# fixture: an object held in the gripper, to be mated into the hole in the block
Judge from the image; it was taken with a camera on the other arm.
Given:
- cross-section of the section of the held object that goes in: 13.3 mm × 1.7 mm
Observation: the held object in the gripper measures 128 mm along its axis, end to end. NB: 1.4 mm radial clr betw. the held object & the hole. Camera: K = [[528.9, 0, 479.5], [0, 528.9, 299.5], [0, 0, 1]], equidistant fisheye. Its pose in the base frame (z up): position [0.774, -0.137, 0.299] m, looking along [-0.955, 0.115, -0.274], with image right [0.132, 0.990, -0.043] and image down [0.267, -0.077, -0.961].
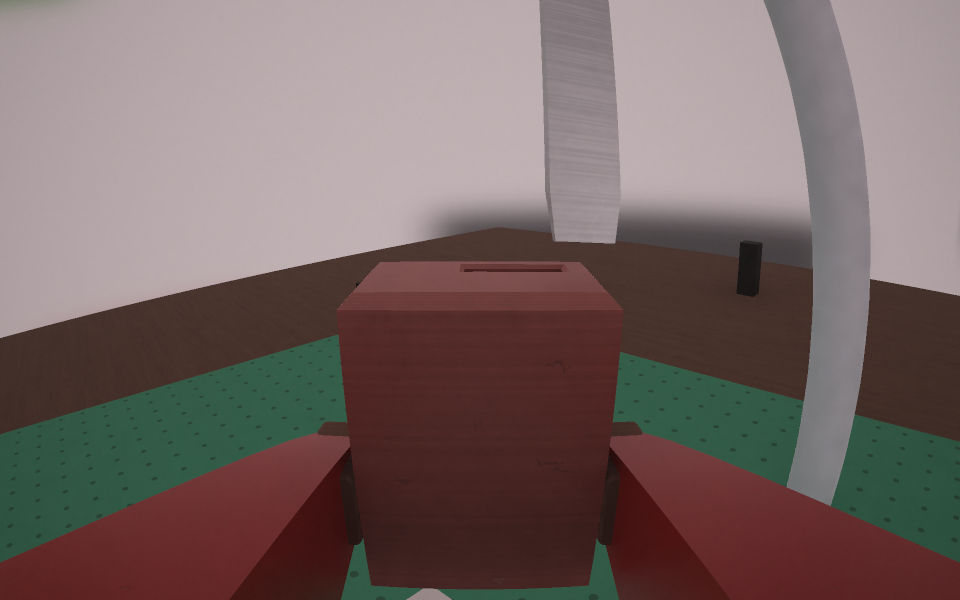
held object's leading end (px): [584, 242]
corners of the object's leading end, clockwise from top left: [553, 241], [555, 241], [615, 243], [612, 244]
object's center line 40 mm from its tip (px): [576, 18]
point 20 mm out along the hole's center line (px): [515, 142]
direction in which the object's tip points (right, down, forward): [0.00, 1.00, 0.03]
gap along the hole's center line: 4.2 mm
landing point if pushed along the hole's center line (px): [583, 268]
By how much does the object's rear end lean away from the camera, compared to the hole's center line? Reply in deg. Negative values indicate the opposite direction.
13.7
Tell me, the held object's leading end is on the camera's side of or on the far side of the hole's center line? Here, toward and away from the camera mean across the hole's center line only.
far side
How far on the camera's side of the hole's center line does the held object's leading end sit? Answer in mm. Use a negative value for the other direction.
-1.7
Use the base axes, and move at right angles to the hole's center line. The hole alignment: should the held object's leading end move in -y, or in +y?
-y
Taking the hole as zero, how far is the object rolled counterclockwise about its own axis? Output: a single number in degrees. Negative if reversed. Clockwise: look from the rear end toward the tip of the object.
18.4
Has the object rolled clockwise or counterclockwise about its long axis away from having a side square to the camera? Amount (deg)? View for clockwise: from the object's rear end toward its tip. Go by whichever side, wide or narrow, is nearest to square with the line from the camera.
counterclockwise, 29.8°
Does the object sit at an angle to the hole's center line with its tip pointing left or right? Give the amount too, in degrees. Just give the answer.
right, 2.0°
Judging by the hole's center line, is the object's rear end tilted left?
yes
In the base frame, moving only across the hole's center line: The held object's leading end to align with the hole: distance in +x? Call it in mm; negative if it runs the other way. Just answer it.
-1.4
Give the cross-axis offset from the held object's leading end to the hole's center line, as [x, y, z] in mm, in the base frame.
[-1.4, -11.4, 0.5]
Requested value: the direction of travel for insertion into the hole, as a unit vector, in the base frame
[0.00, -0.04, -1.00]
